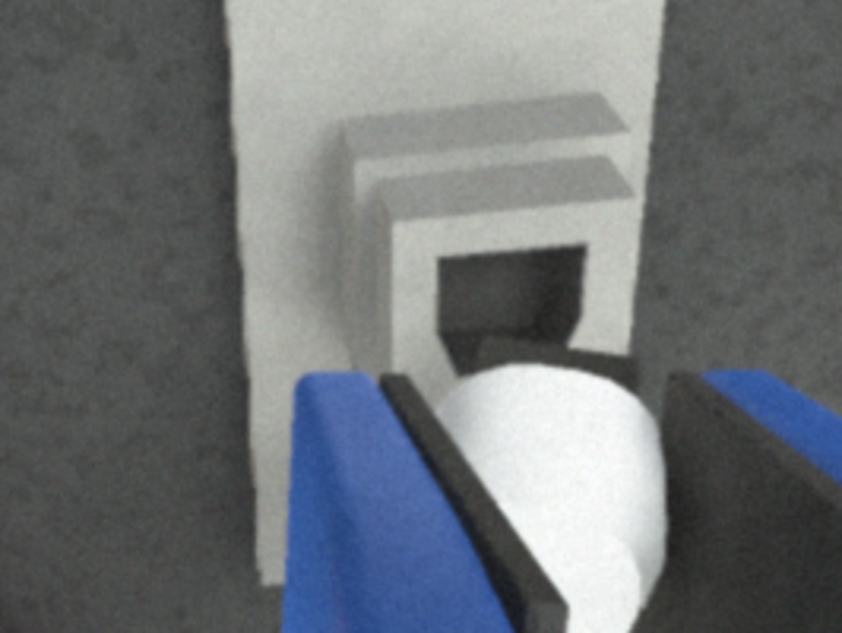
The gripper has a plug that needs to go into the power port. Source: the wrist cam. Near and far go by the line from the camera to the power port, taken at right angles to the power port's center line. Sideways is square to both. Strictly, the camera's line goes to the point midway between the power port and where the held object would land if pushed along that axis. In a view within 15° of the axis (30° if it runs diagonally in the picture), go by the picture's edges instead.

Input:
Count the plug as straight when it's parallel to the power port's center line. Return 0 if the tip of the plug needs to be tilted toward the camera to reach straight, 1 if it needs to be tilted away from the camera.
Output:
0

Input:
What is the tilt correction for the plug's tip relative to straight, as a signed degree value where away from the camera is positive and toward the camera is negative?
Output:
-11°

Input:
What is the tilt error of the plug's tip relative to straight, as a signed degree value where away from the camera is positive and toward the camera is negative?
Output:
+11°

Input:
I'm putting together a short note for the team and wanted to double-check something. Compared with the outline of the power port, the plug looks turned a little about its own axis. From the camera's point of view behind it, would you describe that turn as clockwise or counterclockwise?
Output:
Clockwise

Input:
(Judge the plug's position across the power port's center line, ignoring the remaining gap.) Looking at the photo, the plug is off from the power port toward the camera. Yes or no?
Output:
No

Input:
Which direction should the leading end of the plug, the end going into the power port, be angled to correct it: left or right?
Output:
left
